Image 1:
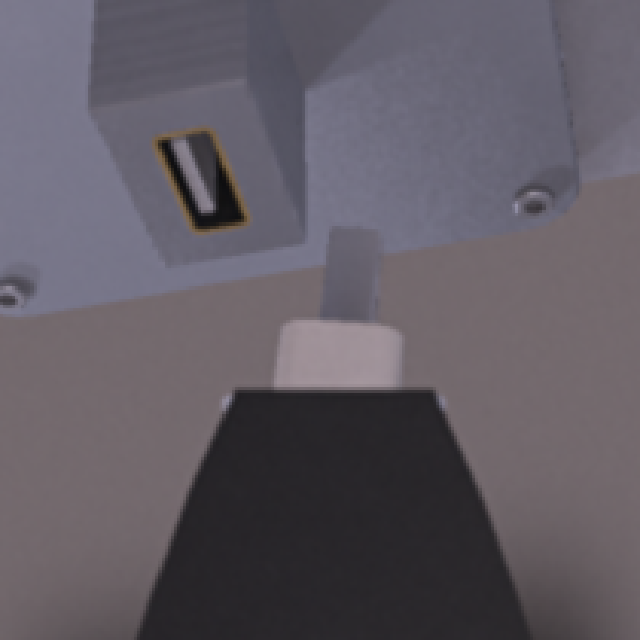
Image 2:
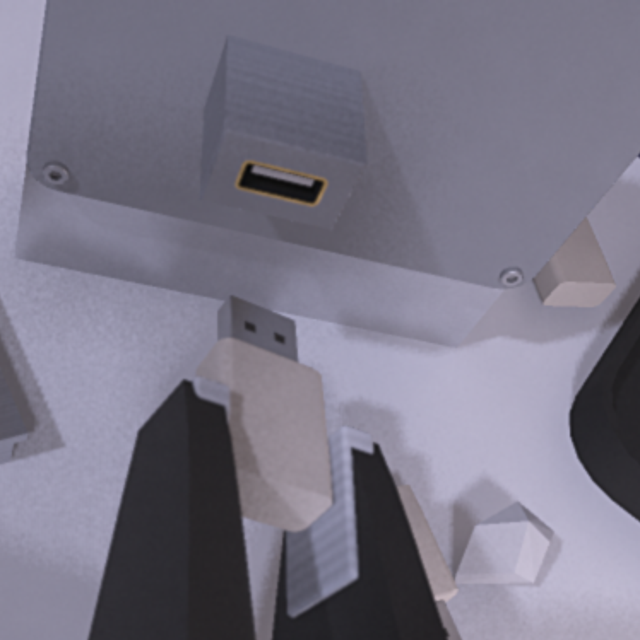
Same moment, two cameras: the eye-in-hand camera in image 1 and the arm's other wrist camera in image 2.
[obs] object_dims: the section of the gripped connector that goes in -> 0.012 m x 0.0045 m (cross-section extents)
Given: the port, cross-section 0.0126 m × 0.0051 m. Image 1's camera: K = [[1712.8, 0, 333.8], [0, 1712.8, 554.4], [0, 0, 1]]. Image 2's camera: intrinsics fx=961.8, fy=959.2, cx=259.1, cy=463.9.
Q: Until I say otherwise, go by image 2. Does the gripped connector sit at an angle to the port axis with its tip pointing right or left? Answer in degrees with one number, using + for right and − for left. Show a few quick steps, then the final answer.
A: Tip at (256, 315)
30 mm back along its center line: (262, 467)
If it were straight, that would be at (254, 481)
The difference has a component of 8.5 px right
At about 7.07 px/mm, that's 8.5 / 7.07 = 1.2 mm
Its tail end leans asin(1.2 / 30) = 2° that way, so its tip points left
So: -2

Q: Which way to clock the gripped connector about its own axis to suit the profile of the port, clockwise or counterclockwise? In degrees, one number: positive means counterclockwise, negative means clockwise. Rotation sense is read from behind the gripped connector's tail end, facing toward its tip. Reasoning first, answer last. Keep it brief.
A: Across its tip, its midline runs from (223, 302) to (288, 328)
Matched to the port, that would run from (219, 308) to (292, 322)
So it's rolled about 13° clockwise
So: +13

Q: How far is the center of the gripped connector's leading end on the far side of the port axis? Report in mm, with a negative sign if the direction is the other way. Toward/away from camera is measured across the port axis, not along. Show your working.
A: Image 2: tip at (256, 315), port at (281, 183)
Image 1: tip at (356, 271), port at (202, 182)
Let g be the gap along the axis, d the offset away from image 2's camera, and s the offset to the right in image 2
s ≈ -3.8 mm
In image 2 it looks 20.1 mm out along the axis: 0.69 g + 0.72 d + 0.01 s = 20.1
In image 1 it looks 7.1 mm out along the axis: 0.72 g - 0.4 d - 0.56 s = 7.1
Solving: g = 14.6 mm, d = 13.9 mm
So: +13.9

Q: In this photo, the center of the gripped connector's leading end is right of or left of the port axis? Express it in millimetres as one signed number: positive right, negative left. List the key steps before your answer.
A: Tip at (256, 315), port at (281, 183)
Gap along the axis ≈ 14.5 mm
Pushed straight in, it lands at (257, 246)
Its miss has a component of 23.9 px left
Scale that way ≈ 6.26 px/mm
Offset = 23.9 / 6.26 = 3.8 mm
So: -3.8

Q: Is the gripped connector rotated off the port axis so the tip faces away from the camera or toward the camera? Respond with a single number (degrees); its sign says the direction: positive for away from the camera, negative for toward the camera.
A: +7
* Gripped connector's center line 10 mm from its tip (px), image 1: (345, 362)
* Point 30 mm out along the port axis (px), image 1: (196, 443)
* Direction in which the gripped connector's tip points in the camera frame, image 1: [0.10, -0.86, 0.50]
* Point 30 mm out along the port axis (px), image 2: (282, 340)
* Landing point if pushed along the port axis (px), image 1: (351, 150)
